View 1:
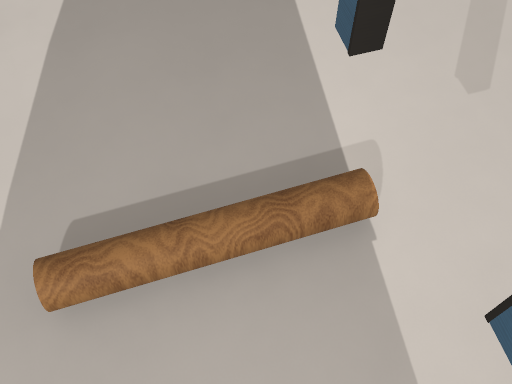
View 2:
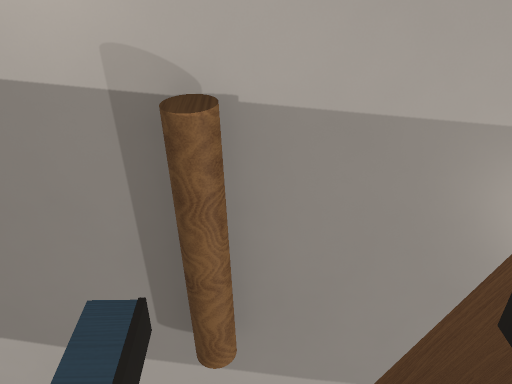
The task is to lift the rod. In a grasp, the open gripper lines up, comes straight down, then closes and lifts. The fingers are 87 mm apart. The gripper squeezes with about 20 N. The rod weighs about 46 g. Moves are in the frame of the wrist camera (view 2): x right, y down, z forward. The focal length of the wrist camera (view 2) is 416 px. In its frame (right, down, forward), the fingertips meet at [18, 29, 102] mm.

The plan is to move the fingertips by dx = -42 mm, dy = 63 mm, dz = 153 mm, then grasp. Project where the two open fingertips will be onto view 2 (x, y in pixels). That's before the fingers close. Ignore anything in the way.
[144, 342] and [286, 340]

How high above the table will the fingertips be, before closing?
11 mm

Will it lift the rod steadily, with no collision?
Yes
